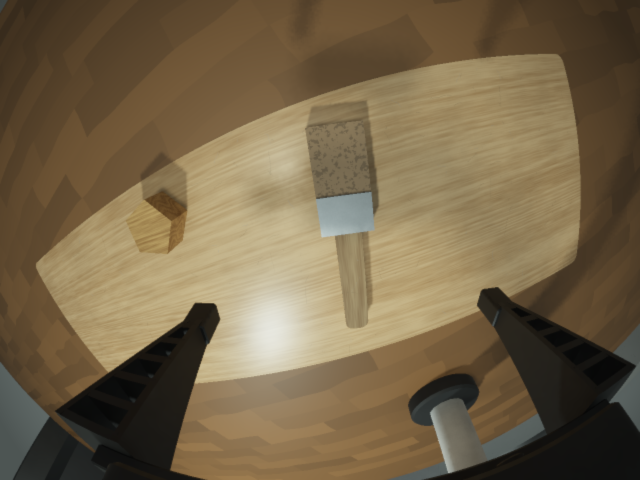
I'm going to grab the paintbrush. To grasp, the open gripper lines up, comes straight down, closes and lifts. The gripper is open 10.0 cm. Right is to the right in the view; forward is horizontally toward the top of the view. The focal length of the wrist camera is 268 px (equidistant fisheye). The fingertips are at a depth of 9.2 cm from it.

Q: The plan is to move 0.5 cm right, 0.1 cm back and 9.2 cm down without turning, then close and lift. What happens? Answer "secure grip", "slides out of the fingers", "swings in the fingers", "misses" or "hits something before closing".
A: secure grip
